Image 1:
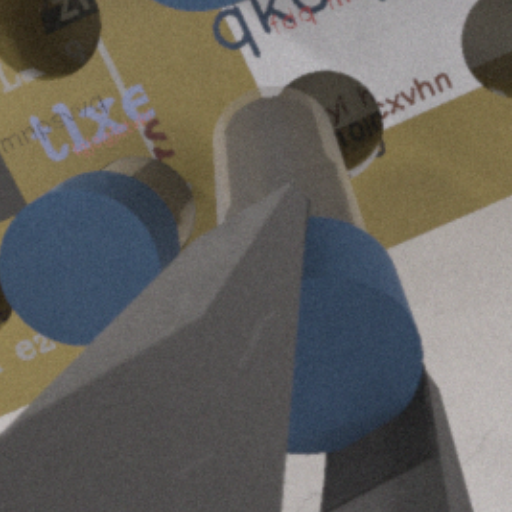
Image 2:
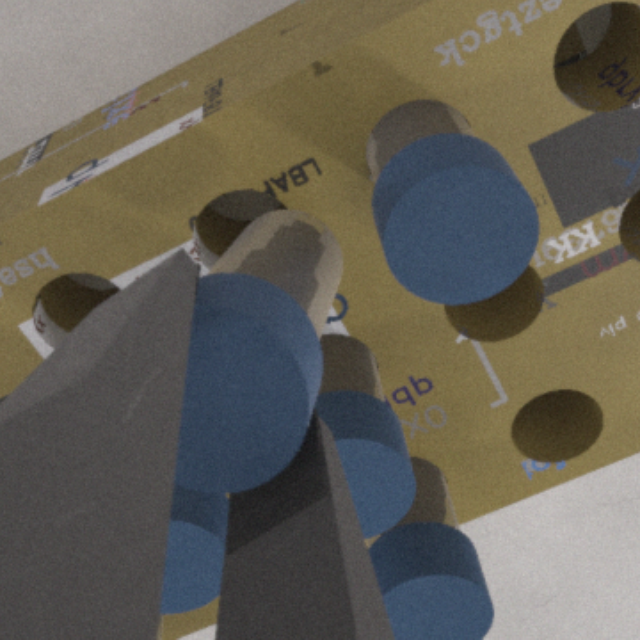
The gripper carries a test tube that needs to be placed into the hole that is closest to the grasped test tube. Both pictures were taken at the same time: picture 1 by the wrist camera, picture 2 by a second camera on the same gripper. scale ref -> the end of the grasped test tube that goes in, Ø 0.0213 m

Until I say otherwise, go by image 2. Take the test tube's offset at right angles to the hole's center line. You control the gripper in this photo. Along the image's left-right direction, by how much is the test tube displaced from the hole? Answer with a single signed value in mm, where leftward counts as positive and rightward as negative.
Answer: -9 mm

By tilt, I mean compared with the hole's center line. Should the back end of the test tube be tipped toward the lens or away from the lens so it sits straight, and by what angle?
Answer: Away from the lens, 14°

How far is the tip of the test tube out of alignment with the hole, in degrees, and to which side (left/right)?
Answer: 11 degrees, right

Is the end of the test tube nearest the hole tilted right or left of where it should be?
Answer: right
